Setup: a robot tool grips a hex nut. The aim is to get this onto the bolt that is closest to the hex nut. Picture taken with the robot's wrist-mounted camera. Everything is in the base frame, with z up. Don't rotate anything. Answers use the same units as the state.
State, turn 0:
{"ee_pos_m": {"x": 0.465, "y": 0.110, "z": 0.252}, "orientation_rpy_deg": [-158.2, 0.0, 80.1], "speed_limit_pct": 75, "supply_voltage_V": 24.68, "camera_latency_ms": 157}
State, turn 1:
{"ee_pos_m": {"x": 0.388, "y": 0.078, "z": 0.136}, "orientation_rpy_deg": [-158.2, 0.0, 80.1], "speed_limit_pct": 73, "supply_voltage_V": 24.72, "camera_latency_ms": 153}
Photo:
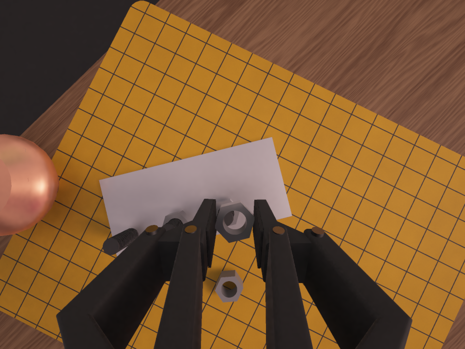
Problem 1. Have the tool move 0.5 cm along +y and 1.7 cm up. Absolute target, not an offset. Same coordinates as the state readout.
{"x": 0.388, "y": 0.083, "z": 0.153}
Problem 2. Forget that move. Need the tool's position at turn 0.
{"x": 0.465, "y": 0.110, "z": 0.252}
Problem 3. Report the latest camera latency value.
153 ms
